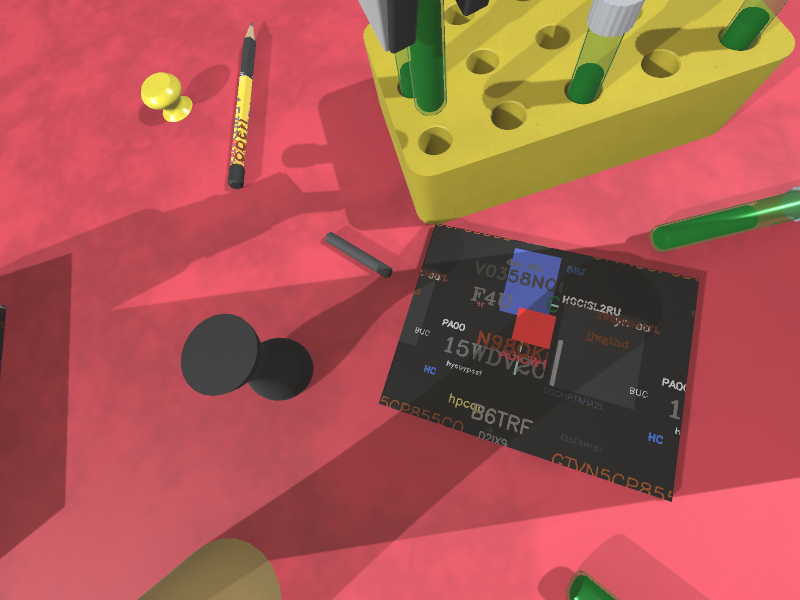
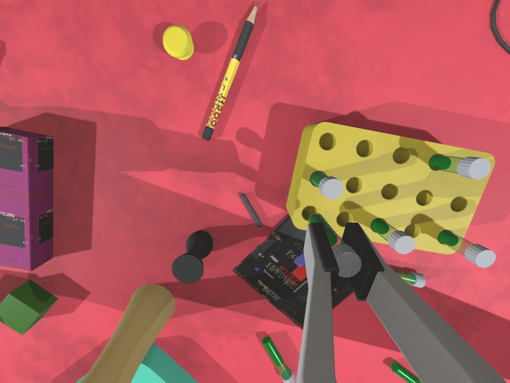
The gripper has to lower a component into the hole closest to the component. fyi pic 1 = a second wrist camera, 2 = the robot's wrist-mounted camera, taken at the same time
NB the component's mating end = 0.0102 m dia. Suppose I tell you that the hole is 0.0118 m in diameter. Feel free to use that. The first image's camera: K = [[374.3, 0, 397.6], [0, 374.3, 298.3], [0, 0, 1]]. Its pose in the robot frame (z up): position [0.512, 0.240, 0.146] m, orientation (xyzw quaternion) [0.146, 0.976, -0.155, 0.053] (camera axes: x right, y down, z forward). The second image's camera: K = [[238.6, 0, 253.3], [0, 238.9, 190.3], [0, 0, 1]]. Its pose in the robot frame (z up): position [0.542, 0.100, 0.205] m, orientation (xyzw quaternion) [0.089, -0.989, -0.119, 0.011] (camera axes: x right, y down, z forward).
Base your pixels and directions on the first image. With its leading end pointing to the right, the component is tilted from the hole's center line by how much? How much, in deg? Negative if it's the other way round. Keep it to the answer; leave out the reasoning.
0

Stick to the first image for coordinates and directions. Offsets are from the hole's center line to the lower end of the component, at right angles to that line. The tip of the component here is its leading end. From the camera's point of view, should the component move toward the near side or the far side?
Toward the near side.

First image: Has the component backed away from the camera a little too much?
Yes
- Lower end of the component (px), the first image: (430, 104)
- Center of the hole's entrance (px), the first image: (435, 140)
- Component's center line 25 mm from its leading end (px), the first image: (424, 26)
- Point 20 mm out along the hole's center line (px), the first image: (431, 94)
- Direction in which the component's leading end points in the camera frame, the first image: [0.15, 0.29, 0.95]
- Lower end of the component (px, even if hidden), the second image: (315, 219)
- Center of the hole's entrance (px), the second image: (309, 213)
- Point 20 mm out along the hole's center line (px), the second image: (316, 223)
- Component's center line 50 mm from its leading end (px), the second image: (341, 256)
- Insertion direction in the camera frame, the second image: [0.00, -0.24, 0.97]
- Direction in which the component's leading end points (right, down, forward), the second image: [0.00, -0.24, 0.97]
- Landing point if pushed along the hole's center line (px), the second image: (310, 212)
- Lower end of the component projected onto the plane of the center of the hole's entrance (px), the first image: (433, 137)

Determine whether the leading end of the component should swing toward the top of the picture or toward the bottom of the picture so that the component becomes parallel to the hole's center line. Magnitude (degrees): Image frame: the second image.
0°
